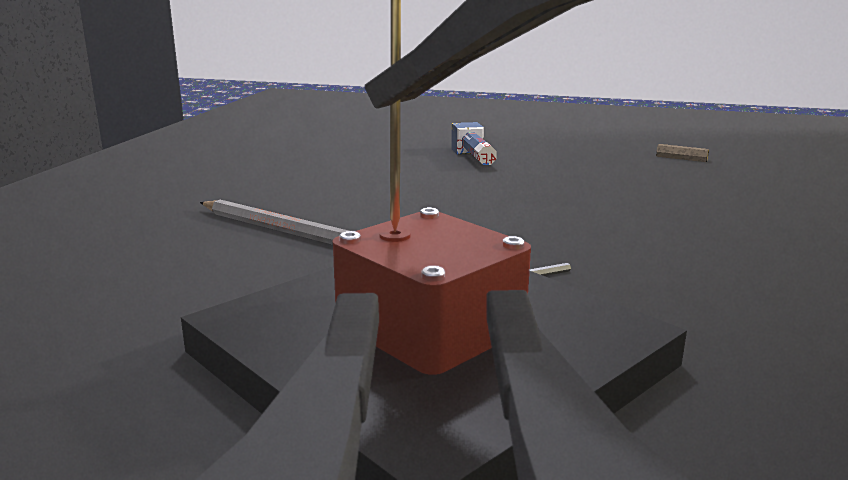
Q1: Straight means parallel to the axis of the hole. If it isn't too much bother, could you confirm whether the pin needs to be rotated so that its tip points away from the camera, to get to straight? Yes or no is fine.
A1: Yes
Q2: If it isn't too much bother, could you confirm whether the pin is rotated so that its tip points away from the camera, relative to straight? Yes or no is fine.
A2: No
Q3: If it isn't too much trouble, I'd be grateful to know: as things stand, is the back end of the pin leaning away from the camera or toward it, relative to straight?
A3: Away
